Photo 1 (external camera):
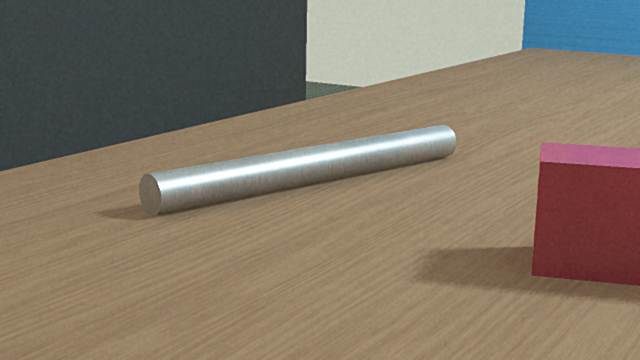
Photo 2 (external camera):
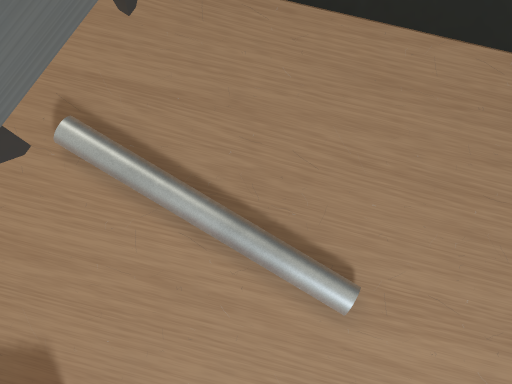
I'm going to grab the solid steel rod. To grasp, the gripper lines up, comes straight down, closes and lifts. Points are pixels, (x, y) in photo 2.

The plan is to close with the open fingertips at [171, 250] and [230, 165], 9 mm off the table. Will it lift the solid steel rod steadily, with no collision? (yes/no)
yes
